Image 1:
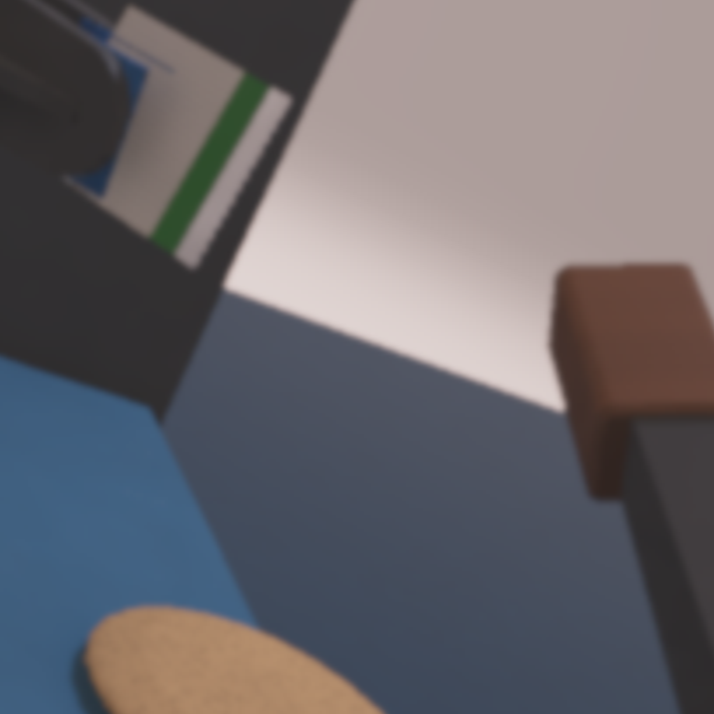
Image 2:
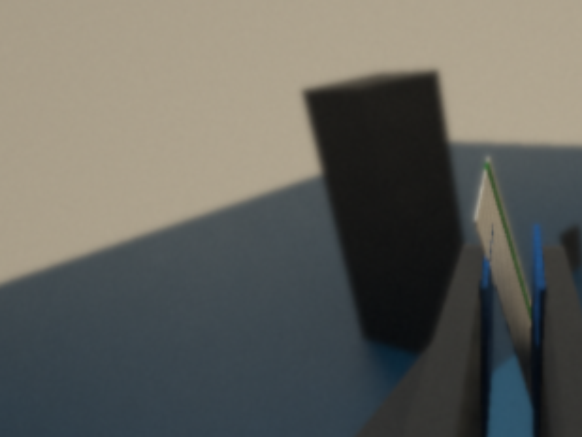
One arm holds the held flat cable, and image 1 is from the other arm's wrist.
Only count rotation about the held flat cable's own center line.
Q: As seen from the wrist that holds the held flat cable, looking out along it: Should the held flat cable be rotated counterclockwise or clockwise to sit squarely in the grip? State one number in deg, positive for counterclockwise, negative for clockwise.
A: -16.0
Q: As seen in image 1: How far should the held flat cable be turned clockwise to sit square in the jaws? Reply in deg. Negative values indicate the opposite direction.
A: -16.0
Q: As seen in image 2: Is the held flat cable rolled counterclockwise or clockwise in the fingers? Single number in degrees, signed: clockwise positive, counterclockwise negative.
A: -16.0
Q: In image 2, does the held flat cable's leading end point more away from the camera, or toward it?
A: Away
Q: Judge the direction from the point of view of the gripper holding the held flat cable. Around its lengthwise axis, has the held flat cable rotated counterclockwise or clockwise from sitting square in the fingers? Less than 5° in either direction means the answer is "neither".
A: Counterclockwise
